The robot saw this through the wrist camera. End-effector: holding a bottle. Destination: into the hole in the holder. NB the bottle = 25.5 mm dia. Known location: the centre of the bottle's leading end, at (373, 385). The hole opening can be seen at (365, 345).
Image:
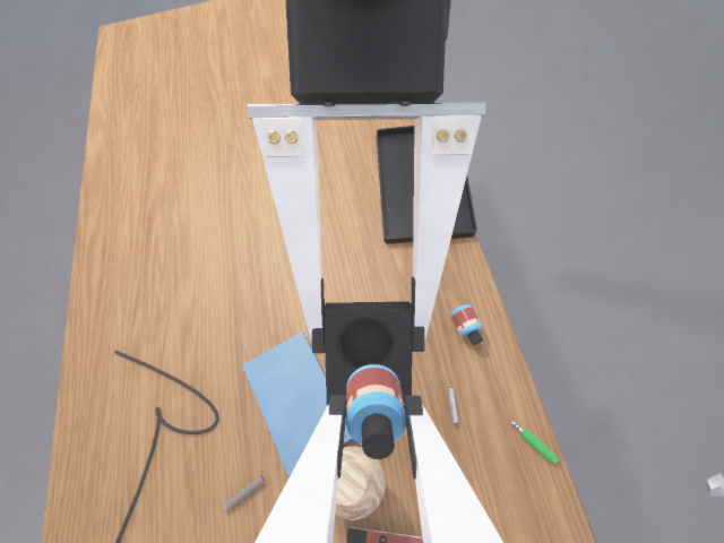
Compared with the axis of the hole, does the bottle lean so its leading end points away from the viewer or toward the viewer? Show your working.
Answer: If it were straight, the bottle would be seen about 25° from end-on
It's seen about 34° from end-on
Its rear end leans 34 - 25 = 9° away from the viewer, so its leading end points toward the viewer
Final answer: Toward
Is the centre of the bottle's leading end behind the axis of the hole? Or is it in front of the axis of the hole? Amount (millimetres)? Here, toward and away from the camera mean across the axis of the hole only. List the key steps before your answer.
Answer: Leading end at (373, 385), hole at (365, 345)
Gap along the axis ≈ 24.7 mm
Pushed straight in, it lands at (371, 365)
Its miss has a component of 20.4 px away from the viewer
Scale that way ≈ 1.77 px/mm
Offset = 20.4 / 1.77 = 11.5 mm
Final answer: Behind, 11.5 mm
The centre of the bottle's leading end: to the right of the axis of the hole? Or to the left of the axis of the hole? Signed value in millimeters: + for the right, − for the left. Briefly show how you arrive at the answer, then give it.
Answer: Leading end at (373, 385), hole at (365, 345)
Gap along the axis ≈ 24.7 mm
Pushed straight in, it lands at (371, 365)
Its miss has a component of 4.1 px to the right
Scale that way ≈ 1.86 px/mm
Offset = 4.1 / 1.86 = 2.2 mm
Final answer: +2.2
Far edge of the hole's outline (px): (367, 369)
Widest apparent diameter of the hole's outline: 51 px
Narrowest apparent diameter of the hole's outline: 48 px
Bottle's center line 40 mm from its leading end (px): (378, 444)
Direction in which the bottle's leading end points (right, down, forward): [-0.02, -0.32, 0.95]
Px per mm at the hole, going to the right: 1.9
